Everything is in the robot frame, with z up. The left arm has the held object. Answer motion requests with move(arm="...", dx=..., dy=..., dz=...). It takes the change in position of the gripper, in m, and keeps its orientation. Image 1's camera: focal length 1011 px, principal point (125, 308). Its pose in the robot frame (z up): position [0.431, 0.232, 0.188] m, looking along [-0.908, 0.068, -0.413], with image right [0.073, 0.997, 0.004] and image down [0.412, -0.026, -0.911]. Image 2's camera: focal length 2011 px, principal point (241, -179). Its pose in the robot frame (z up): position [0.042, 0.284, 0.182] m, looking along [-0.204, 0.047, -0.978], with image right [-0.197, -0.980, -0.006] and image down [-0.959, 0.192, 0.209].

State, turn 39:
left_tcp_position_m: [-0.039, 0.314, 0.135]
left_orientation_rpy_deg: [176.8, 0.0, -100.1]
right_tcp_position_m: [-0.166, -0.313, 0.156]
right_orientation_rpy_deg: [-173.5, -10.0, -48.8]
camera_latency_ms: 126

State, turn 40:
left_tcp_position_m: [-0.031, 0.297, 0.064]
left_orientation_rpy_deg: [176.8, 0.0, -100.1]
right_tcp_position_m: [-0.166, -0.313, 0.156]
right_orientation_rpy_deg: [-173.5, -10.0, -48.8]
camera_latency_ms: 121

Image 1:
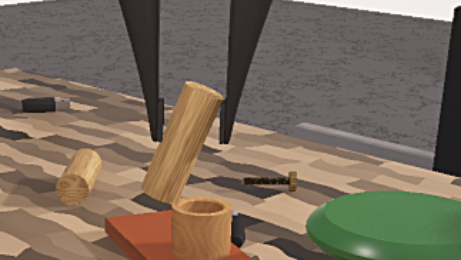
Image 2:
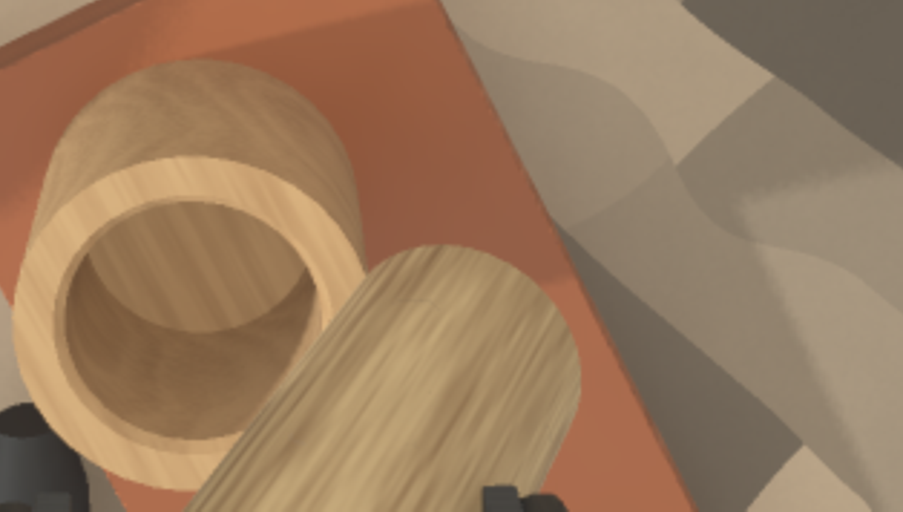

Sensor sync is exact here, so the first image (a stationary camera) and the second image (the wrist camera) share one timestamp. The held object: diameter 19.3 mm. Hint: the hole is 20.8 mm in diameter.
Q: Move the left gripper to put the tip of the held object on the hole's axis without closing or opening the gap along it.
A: move(arm="left", dx=0.005, dy=0.020, dz=0.000)
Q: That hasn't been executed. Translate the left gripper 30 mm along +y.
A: move(arm="left", dx=0.000, dy=0.030, dz=0.000)
